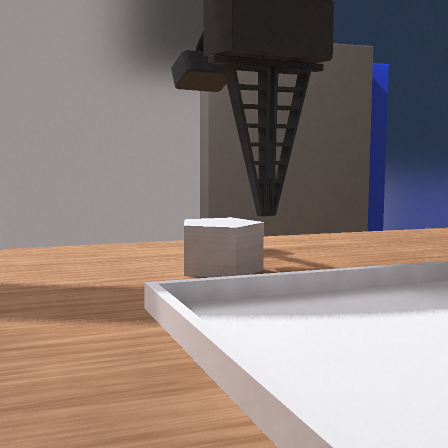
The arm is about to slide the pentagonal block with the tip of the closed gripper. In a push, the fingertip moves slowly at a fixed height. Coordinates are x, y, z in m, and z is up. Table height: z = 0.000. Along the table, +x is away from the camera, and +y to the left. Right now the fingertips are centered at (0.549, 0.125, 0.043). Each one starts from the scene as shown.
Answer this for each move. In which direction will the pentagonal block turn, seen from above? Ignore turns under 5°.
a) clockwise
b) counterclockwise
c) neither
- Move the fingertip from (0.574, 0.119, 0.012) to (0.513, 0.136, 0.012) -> a
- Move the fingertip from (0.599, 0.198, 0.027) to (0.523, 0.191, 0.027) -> b
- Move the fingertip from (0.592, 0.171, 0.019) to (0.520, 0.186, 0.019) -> b
